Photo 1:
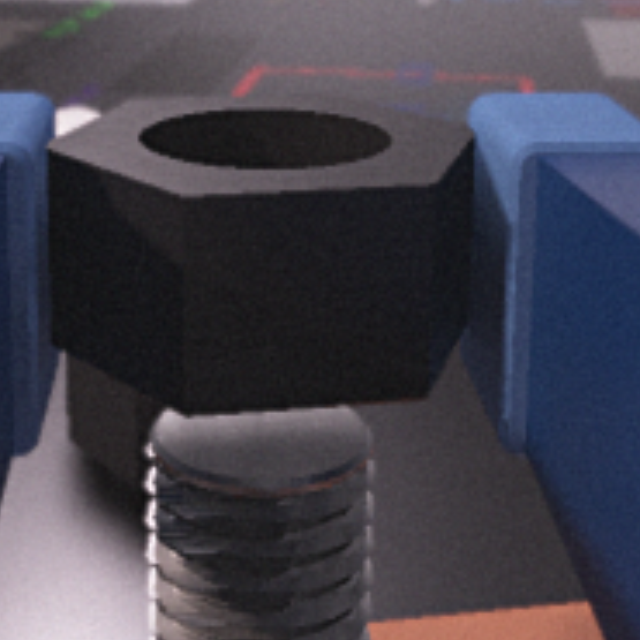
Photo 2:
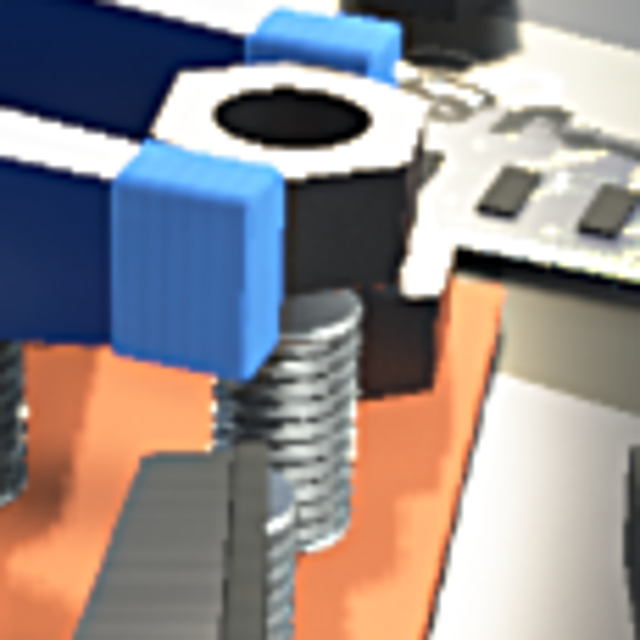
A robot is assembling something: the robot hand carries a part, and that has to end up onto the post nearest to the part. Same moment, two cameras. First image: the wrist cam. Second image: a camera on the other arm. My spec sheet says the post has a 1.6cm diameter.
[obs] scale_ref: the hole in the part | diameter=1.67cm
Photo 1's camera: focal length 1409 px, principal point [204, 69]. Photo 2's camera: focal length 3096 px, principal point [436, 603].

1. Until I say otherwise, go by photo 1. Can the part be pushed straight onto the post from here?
Yes. It's lined up and straight, so guide it straight on.
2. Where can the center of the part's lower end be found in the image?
[263, 331]
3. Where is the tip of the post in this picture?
[261, 429]
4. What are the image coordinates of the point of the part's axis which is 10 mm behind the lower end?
[264, 189]
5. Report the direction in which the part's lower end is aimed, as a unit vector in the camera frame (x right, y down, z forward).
[0.00, 0.98, 0.19]
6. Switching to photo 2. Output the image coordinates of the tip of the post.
[288, 301]
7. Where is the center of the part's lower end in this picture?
[287, 238]
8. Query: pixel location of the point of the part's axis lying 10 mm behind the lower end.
[291, 150]
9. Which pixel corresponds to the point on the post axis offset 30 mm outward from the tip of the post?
[298, 33]
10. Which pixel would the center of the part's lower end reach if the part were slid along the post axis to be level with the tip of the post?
[285, 301]
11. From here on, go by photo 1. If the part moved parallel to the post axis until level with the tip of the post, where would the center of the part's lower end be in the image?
[262, 431]
